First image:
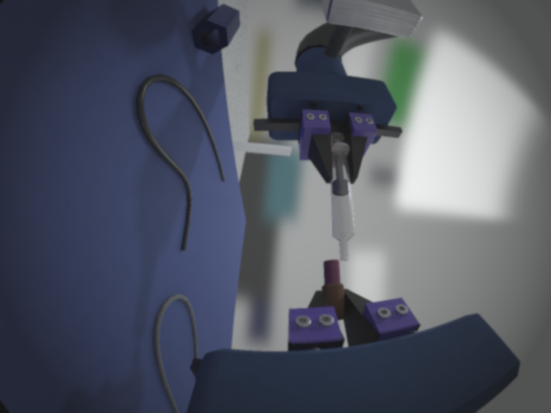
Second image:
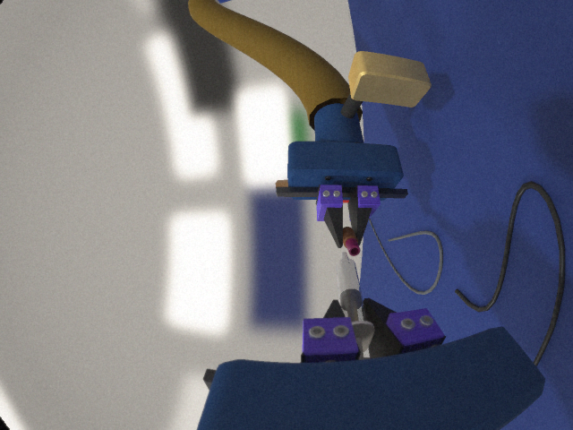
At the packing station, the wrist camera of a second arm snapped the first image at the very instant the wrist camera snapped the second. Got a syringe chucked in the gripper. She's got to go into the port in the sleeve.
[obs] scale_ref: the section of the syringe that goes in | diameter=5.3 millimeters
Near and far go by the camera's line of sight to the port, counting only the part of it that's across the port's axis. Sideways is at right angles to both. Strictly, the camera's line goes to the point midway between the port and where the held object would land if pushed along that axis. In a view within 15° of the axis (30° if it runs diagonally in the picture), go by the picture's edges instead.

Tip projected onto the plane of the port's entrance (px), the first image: (344, 260)
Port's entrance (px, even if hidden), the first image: (331, 260)

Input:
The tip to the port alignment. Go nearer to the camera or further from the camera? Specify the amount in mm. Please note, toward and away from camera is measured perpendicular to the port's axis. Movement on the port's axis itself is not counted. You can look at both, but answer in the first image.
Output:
Nearer, 4 mm
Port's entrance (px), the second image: (354, 251)
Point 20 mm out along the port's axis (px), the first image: (328, 225)
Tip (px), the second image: (343, 254)
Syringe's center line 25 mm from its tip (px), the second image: (347, 276)
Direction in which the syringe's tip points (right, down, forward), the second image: [0.11, -0.37, 0.92]
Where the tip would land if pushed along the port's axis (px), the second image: (343, 253)
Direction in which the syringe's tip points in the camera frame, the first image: [-0.08, 0.88, -0.47]
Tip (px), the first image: (344, 260)

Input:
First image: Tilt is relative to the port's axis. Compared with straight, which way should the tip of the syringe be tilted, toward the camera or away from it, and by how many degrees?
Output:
Away from the camera, 3°

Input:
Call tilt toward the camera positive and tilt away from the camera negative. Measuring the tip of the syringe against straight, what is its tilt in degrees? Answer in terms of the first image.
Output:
+3°
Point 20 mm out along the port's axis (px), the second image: (361, 266)
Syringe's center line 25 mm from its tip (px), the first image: (342, 218)
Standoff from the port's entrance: 0 mm

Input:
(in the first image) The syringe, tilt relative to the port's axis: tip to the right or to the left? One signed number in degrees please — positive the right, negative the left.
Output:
-4

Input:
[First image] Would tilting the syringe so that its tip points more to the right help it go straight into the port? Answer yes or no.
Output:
yes

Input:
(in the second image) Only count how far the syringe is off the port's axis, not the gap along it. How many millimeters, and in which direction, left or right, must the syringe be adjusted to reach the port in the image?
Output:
8 mm, right
